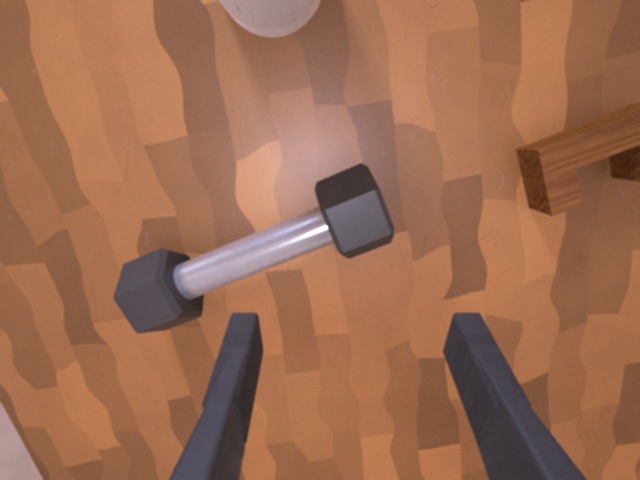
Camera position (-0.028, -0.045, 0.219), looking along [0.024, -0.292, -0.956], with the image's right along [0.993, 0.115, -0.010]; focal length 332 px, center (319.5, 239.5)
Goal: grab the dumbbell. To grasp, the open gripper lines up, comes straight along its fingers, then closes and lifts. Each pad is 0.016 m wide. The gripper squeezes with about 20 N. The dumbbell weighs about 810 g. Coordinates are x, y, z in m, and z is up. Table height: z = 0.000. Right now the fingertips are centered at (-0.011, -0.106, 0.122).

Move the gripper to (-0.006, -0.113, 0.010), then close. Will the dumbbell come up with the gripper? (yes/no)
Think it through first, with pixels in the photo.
Open fingertips: (297, 249) and (390, 249)
Their height above the table: 0.010 m
Way in: a finger hits the dumbbell at (280, 256).
Answer: no

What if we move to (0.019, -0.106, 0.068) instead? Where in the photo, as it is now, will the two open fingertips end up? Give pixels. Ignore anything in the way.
(341, 278) and (467, 277)

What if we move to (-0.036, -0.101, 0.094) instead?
(211, 278) and (363, 278)

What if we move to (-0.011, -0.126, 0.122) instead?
(258, 383) and (434, 383)

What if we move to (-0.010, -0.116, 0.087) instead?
(274, 309) and (414, 309)
